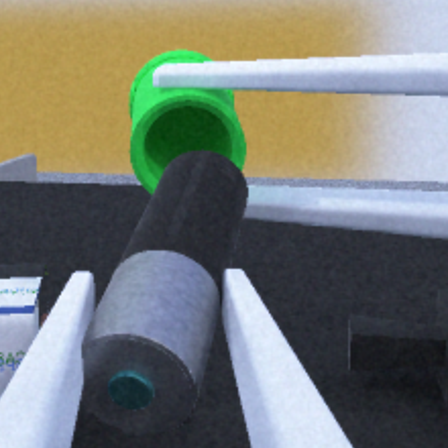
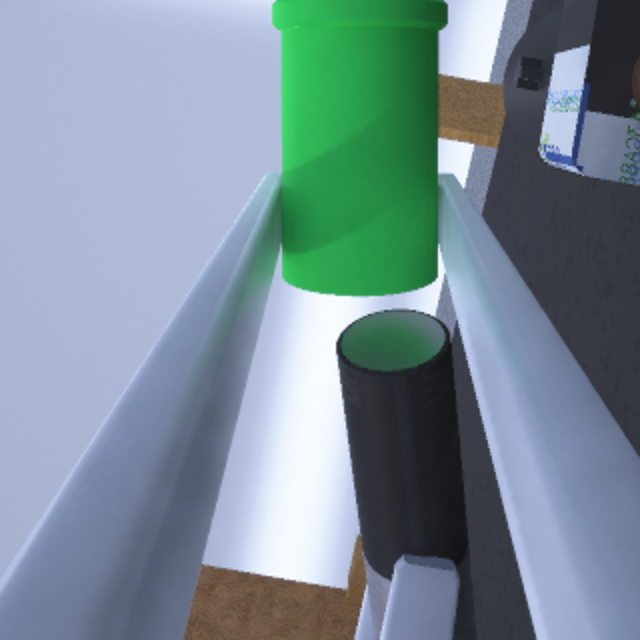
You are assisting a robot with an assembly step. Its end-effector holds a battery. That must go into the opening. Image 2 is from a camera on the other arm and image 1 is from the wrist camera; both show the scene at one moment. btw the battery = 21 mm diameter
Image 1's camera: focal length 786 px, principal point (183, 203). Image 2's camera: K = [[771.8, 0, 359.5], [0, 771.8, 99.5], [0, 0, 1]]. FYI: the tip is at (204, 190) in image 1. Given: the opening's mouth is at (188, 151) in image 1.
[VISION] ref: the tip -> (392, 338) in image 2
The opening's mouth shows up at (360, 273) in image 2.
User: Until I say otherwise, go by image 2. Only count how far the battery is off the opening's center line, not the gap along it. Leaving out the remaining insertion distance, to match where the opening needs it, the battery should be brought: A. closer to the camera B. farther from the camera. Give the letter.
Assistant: B

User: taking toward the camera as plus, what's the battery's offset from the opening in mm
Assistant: +3.2 mm

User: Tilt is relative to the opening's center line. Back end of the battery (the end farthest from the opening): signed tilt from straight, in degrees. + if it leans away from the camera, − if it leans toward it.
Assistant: 13°

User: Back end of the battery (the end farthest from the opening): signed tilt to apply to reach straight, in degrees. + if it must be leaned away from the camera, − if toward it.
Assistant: -13°
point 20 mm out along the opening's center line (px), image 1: (191, 179)
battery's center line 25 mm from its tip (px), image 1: (184, 243)
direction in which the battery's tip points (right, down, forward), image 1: [0.19, -0.46, 0.87]
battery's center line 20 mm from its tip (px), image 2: (403, 431)
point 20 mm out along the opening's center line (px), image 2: (360, 379)
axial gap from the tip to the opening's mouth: 11.1 mm
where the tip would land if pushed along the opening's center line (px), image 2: (392, 278)
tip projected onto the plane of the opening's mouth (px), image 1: (201, 174)
